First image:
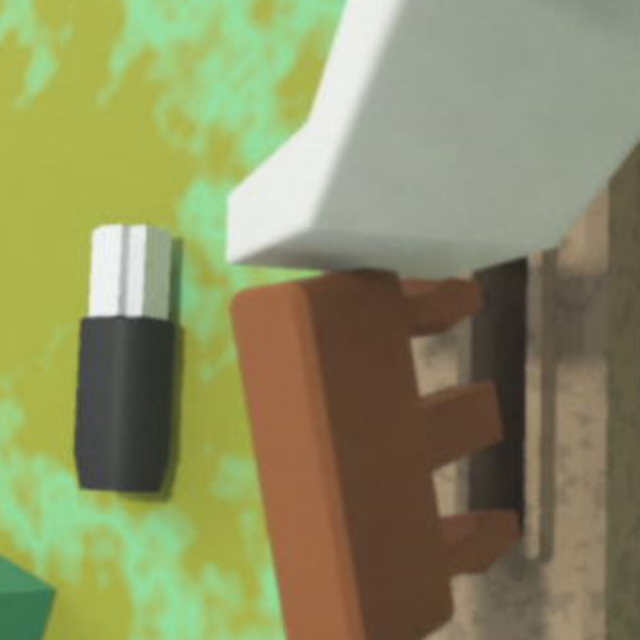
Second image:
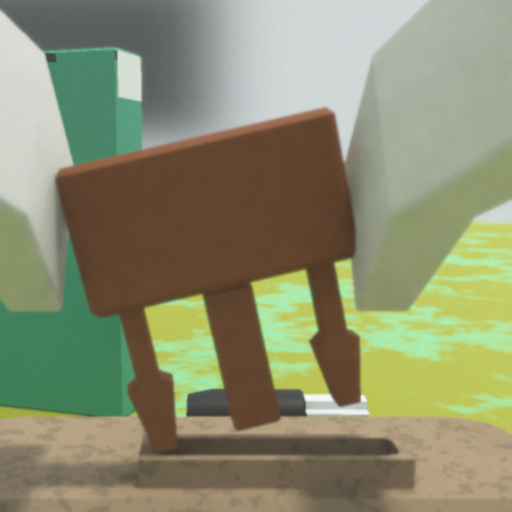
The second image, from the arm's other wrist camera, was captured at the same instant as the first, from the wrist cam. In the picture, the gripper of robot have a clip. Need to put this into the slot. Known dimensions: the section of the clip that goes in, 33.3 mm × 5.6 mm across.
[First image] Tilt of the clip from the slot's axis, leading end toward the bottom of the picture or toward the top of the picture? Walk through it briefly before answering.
Leading end at (477, 411)
30 mm back along its center line: (349, 464)
If it were straight, that would be at (336, 396)
The difference has a component of 66.1 px toward the bottom of the picture
At about 10.27 px/mm, that's 66.1 / 10.27 = 6.4 mm
Its back end leans asin(6.4 / 30) = 12° that way, so its leading end points toward the top of the picture
Answer: Up
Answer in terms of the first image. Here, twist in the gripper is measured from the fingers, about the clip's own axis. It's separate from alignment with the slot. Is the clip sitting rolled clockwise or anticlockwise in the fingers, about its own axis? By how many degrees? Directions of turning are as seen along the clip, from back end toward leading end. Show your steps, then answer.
Across its leading end, its midline runs from (456, 282) to (498, 539)
Square in the fingers, that would run from (467, 281) to (487, 538)
So it's rolled about 5° anticlockwise
Answer: Anticlockwise, 5°
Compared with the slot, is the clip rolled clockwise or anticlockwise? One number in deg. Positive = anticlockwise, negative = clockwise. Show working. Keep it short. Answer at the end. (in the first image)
Across its leading end, its midline runs from (456, 282) to (498, 539)
Matched to the slot, that would run from (466, 281) to (488, 538)
So it's rolled about 5° anticlockwise
Answer: +5
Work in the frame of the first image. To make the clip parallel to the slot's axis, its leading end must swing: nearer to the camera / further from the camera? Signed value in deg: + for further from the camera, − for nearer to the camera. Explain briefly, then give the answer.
Leading end at (477, 411)
30 mm back along its center line: (349, 464)
If it were straight, that would be at (336, 396)
The difference has a component of 17.0 px nearer to the camera
At about 8.74 px/mm, that's 17.0 / 8.74 = 1.9 mm
Its back end leans asin(1.9 / 30) = 4° that way, so its leading end points further from the camera
Answer: -4
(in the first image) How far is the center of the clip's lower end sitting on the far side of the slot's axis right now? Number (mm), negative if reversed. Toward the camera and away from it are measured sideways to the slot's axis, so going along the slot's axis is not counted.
+0.4
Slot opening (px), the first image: (497, 390)
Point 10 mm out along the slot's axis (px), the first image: (457, 385)
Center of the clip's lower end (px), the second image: (256, 421)
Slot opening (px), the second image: (274, 446)
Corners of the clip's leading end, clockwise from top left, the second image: (153, 439), (351, 390), (362, 402), (154, 453)
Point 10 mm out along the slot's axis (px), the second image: (275, 378)
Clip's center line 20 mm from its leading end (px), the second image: (225, 287)
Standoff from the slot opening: 3.5 mm
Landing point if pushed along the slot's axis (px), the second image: (255, 444)
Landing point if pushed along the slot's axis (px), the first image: (491, 413)
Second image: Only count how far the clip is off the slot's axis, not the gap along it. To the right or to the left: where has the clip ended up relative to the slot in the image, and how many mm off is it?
To the left, 2.7 mm
